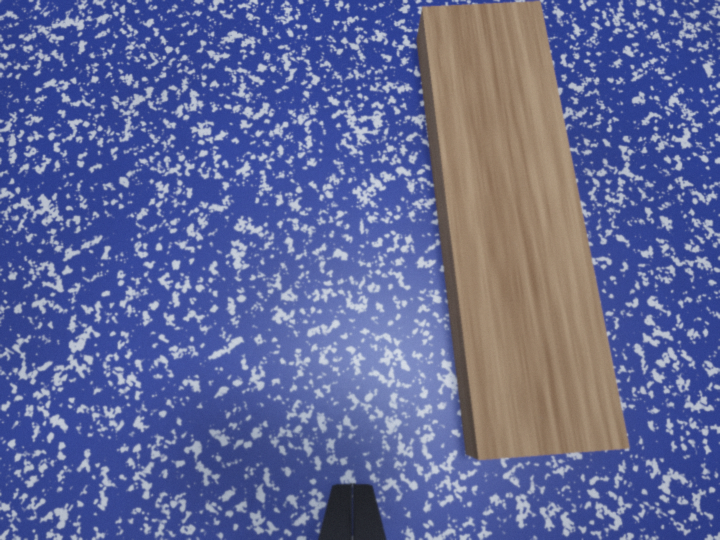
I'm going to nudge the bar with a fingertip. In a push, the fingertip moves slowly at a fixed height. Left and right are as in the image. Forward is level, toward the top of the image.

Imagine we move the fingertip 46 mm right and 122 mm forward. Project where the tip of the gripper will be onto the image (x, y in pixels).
[476, 133]

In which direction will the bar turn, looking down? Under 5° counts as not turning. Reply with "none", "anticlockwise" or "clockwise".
clockwise
